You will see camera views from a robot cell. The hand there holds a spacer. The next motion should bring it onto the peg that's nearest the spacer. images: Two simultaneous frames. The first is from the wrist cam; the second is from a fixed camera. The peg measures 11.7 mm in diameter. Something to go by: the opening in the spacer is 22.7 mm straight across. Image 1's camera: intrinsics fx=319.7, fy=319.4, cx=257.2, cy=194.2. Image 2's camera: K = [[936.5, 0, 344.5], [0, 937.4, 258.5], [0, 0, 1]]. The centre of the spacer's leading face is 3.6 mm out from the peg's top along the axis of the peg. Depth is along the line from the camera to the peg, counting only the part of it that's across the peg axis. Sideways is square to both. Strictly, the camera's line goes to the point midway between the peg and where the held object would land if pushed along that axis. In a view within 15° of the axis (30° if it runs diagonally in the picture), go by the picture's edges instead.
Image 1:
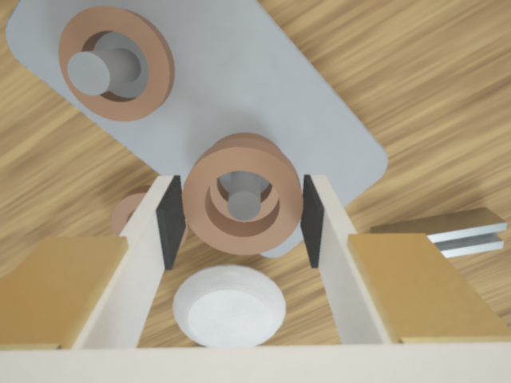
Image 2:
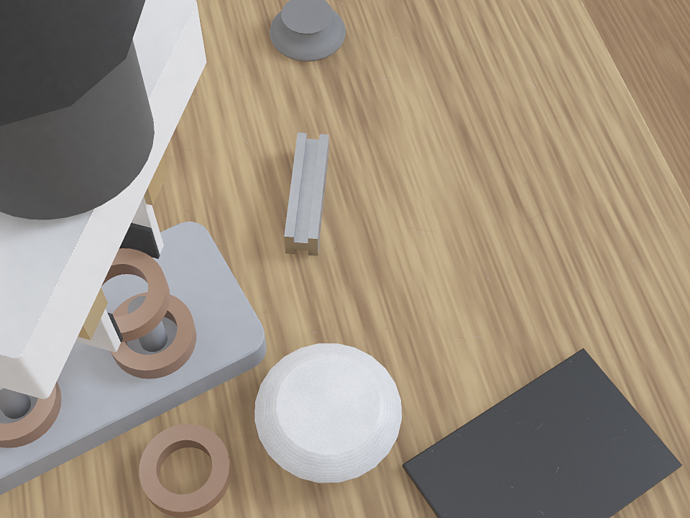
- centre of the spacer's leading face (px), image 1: [244, 192]
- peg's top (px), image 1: [244, 206]
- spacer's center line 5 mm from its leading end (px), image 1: [243, 199]
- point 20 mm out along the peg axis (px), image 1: [243, 238]
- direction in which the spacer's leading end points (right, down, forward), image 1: [0.04, -0.44, 0.90]
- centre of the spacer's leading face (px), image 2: [124, 299]
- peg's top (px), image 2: [142, 308]
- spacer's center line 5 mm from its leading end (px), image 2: [121, 294]
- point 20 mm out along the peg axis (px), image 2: [133, 285]
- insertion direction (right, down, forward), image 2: [-0.02, 0.50, 0.87]
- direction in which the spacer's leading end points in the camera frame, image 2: [0.00, 0.45, 0.89]
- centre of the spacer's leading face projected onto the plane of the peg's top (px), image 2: [125, 303]
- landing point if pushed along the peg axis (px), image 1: [244, 187]

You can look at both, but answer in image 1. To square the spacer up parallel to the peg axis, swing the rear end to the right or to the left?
right

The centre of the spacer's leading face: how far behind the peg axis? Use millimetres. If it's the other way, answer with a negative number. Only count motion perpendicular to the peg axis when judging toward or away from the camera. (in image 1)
-7.1

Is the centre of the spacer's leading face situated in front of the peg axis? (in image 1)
yes

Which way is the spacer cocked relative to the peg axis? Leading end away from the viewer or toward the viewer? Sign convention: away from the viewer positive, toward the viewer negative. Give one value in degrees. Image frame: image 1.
0.0

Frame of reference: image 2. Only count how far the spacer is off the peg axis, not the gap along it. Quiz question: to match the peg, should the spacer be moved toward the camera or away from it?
Toward it

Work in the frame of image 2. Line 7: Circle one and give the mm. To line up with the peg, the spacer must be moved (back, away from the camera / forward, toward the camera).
Forward, toward the camera, 4.8 mm
